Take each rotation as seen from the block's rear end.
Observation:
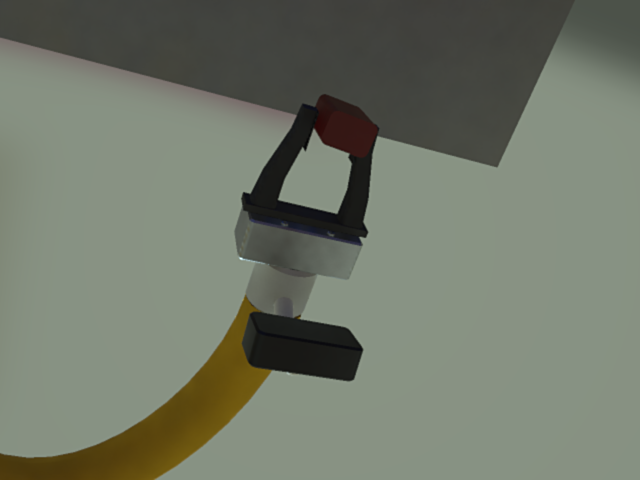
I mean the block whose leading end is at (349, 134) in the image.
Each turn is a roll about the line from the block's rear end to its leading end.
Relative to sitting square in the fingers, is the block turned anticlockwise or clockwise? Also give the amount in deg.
anticlockwise, 5°
